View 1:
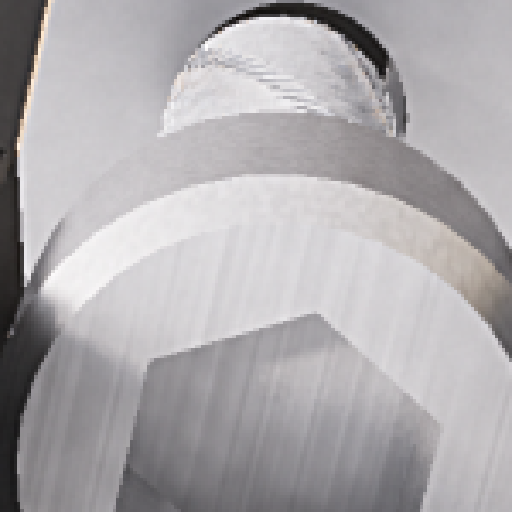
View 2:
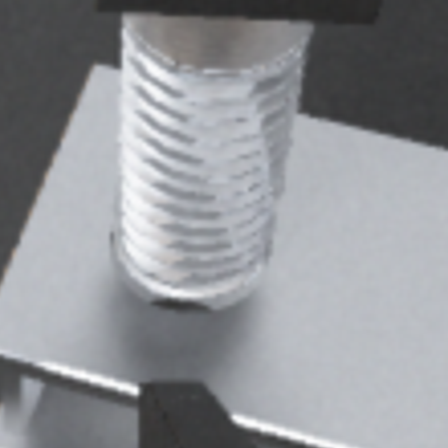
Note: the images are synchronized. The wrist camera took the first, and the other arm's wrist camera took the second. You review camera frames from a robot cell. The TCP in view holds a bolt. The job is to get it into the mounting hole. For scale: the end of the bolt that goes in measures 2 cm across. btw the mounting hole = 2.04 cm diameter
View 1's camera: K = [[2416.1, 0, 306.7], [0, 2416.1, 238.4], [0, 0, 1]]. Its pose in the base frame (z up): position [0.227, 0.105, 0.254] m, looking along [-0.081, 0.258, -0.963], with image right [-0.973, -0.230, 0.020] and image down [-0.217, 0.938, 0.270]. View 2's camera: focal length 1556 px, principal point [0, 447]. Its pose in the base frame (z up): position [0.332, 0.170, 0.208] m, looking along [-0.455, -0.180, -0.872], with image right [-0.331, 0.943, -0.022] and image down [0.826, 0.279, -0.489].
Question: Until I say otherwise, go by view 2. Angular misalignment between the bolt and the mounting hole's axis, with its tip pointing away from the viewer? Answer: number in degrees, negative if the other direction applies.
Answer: 1
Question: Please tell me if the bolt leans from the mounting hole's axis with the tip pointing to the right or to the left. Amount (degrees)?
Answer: 1 degree right
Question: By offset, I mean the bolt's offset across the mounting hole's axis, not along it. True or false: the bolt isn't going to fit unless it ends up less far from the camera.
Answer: False
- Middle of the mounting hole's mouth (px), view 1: [291, 116]
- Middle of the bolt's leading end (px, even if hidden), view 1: [278, 124]
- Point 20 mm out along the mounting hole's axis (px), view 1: [294, 171]
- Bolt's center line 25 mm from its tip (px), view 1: [278, 194]
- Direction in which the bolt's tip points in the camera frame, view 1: [-0.01, -0.26, 0.97]
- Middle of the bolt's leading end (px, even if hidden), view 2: [191, 238]
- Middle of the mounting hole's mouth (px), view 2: [189, 246]
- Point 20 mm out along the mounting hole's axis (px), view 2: [204, 142]
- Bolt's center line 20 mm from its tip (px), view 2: [204, 132]
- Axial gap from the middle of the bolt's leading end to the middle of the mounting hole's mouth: 3.2 mm
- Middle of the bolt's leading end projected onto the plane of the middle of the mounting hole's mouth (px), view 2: [189, 253]
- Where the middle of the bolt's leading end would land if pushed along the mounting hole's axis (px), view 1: [278, 116]
